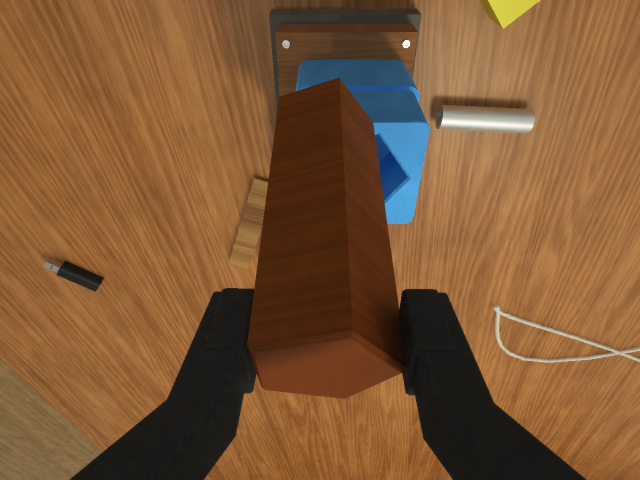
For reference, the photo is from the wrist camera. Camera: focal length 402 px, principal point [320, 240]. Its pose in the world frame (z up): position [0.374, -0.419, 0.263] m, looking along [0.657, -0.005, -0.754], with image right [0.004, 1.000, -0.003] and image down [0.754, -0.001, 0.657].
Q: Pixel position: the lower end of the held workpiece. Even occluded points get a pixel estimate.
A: [322, 121]
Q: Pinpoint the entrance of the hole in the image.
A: [359, 178]
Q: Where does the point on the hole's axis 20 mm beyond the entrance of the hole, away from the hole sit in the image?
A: [362, 204]
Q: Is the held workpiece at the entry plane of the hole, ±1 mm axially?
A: No
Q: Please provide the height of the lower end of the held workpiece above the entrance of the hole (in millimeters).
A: 10 mm
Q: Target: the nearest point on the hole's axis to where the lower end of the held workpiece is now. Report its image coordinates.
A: [360, 190]
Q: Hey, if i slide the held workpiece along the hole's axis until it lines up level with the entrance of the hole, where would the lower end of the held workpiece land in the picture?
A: [322, 111]
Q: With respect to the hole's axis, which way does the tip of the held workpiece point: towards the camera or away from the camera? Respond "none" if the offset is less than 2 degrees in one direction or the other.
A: Towards
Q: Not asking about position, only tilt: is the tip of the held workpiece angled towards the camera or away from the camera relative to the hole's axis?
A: Towards
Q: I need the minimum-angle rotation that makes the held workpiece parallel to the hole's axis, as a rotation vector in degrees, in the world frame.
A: [0, -9, 0]
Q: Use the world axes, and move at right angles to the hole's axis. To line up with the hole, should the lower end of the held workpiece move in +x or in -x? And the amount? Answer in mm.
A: +x, 32 mm
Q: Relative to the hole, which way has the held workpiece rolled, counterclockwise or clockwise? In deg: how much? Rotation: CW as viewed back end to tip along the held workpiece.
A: Counterclockwise, 1 degree
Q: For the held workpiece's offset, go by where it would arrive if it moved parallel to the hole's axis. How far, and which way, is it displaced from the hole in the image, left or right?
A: 13 mm left
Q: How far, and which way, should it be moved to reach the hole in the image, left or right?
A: 13 mm right
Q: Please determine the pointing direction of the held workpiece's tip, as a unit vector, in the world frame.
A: [-0.16, 0.00, -0.99]
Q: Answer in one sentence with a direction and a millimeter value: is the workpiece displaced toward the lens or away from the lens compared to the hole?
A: It is displaced 33 mm toward the lens.
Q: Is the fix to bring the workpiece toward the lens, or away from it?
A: Away from the lens, 33 mm.
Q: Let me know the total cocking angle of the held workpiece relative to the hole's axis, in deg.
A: 9 degrees
